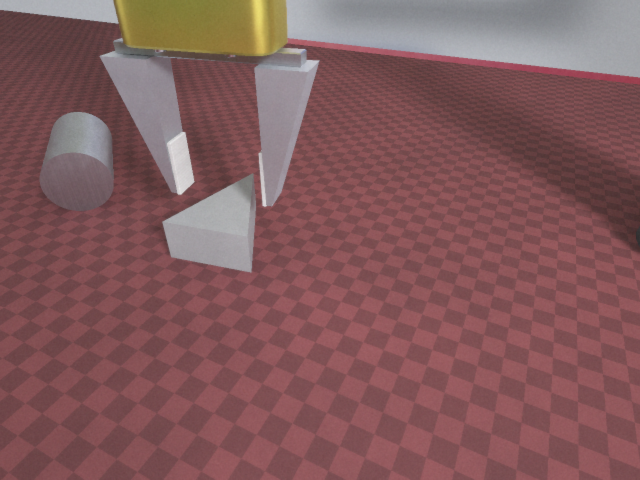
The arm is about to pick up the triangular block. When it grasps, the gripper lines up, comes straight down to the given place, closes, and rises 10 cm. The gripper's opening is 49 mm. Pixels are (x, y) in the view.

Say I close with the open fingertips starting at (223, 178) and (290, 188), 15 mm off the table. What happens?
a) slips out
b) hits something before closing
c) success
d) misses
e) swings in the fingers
c
